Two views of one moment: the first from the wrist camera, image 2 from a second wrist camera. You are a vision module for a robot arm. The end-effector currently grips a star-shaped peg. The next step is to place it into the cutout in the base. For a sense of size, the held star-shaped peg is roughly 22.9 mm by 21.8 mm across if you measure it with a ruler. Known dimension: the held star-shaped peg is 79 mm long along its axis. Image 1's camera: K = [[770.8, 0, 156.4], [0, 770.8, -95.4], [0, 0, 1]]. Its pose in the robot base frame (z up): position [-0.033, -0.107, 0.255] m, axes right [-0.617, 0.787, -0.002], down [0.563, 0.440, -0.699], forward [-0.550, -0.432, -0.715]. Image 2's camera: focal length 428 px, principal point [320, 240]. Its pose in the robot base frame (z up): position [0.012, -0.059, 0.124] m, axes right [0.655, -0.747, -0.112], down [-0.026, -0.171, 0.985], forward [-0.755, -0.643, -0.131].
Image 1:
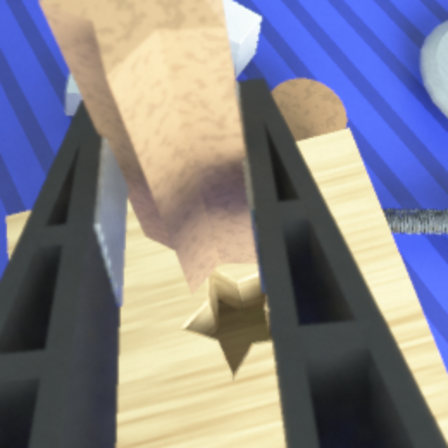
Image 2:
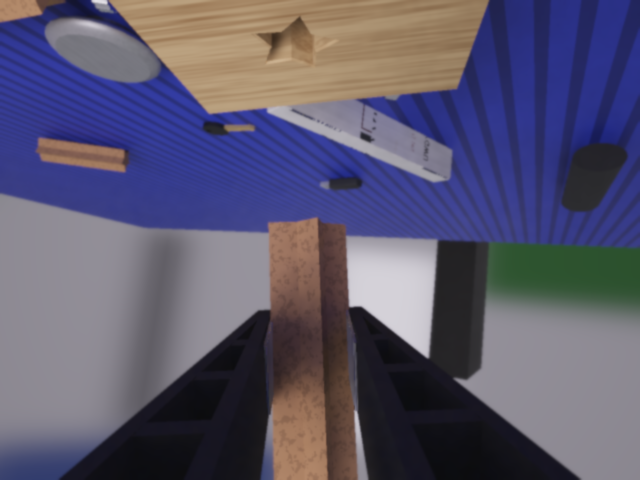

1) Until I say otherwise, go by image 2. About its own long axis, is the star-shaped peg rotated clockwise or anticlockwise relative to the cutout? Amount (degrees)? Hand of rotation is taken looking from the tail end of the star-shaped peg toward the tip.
clockwise, 8°
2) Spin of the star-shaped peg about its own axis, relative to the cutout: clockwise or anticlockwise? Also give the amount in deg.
clockwise, 8°
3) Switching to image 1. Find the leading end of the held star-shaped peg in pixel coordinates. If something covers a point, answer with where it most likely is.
[206, 230]
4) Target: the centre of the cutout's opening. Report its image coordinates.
[235, 314]
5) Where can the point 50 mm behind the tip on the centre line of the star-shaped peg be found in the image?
[170, 105]
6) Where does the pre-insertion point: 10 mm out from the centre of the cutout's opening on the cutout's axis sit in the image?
[232, 302]
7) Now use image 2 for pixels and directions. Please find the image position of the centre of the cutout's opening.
[294, 45]
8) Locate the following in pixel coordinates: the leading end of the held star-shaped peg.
[304, 225]
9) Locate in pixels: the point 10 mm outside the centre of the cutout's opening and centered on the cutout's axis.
[295, 75]
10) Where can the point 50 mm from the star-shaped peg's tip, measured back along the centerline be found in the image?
[310, 404]
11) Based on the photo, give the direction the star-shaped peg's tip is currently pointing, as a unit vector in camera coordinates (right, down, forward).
[-0.04, -0.99, 0.15]
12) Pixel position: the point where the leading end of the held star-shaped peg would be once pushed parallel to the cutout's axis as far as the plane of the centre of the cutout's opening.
[298, 45]
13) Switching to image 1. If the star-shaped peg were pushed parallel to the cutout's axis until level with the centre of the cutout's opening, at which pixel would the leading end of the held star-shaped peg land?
[230, 314]
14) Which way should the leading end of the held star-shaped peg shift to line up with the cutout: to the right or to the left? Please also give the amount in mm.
right, 1 mm
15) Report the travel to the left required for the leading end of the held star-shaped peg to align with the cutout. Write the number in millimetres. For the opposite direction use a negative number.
-1
